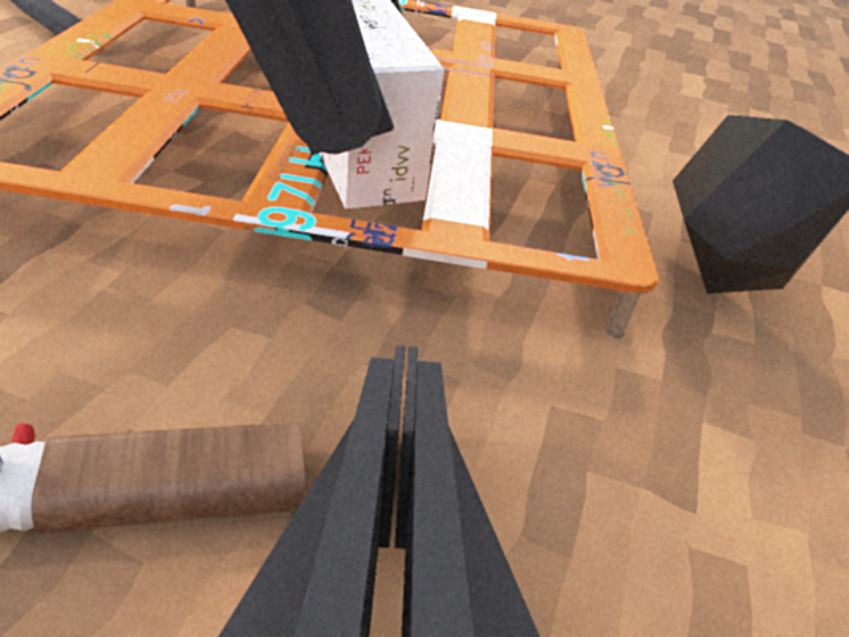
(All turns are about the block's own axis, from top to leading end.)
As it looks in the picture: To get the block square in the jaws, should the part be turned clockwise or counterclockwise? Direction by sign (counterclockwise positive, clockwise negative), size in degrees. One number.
-26
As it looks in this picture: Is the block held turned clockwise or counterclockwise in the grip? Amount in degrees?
26° counterclockwise
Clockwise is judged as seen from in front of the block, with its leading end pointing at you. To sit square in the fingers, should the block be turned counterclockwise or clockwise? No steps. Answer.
counterclockwise
